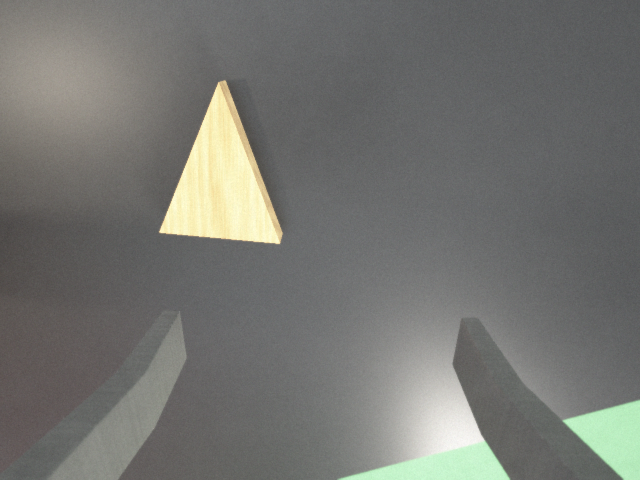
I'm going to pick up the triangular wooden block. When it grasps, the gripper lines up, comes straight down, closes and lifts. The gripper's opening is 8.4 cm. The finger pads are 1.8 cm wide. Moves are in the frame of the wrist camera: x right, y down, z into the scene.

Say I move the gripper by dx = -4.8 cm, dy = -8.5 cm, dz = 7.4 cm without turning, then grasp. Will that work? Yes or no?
Yes
